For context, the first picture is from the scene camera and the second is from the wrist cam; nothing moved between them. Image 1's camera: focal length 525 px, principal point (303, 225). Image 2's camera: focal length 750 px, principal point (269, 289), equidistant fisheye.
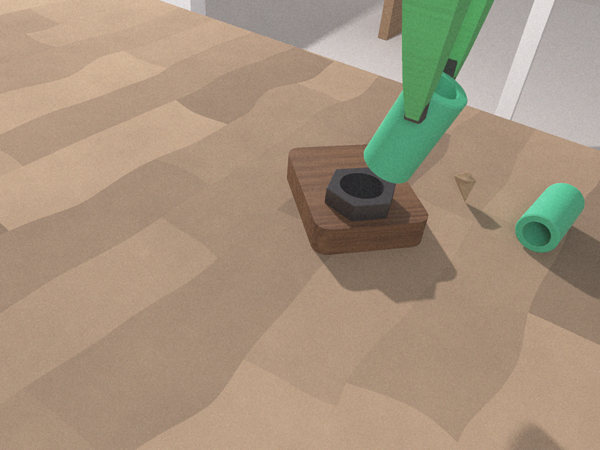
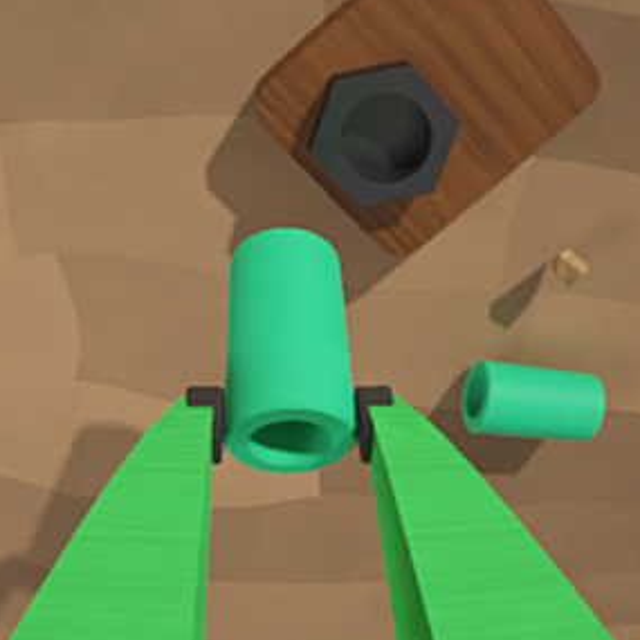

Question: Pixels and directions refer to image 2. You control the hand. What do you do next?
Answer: Swing the gripped piece's rear end 6 degrees to the right and 18 degrees toward the viewer, pivoting on its tip. Shift the gripped piece 36.0 mm to the right and 11.4 mm toward the viewer. Then push it straight in.
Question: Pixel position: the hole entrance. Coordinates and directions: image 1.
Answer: (362, 185)
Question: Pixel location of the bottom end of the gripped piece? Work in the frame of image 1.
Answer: (387, 163)
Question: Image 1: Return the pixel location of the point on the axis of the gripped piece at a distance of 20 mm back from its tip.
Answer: (407, 134)
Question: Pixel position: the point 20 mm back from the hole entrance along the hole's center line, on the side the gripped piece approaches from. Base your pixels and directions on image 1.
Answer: (367, 157)
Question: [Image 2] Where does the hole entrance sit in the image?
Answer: (386, 139)
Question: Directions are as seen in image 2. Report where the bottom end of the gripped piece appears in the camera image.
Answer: (284, 269)
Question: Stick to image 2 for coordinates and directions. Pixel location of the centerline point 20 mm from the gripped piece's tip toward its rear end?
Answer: (286, 332)
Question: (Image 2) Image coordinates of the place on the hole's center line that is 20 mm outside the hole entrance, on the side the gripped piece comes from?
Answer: (399, 159)
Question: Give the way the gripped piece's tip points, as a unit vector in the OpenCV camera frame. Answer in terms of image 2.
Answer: [-0.01, -0.72, 0.69]
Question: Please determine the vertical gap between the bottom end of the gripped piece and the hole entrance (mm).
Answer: 40.4
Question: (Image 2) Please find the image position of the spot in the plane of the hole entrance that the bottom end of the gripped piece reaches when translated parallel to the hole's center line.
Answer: (278, 210)
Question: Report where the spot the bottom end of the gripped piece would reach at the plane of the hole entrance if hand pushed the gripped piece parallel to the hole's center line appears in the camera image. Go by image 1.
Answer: (374, 224)
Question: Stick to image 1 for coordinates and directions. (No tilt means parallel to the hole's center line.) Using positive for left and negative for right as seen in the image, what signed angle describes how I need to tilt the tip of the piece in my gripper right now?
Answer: -18°
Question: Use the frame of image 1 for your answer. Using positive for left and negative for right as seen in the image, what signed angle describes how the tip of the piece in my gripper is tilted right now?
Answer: 18°
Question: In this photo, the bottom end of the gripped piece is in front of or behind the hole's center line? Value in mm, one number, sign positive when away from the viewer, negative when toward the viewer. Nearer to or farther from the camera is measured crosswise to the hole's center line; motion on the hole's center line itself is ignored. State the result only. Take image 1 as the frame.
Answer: -36.0
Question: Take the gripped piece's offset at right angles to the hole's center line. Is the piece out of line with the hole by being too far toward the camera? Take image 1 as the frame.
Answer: Yes
